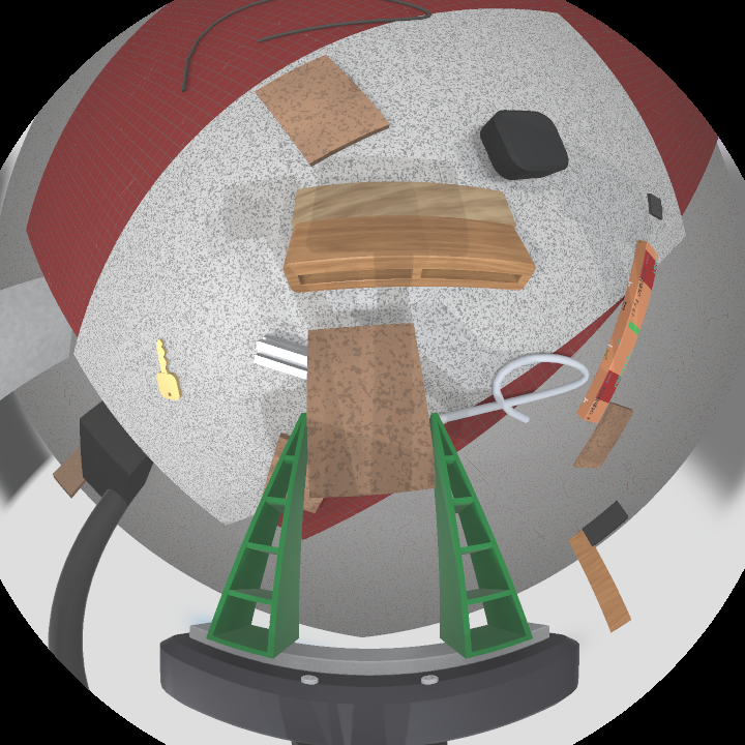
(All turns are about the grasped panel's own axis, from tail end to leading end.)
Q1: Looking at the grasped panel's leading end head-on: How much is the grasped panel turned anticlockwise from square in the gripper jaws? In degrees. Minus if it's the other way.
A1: 0
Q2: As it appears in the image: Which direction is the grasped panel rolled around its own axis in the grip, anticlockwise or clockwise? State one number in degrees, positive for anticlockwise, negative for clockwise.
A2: 0
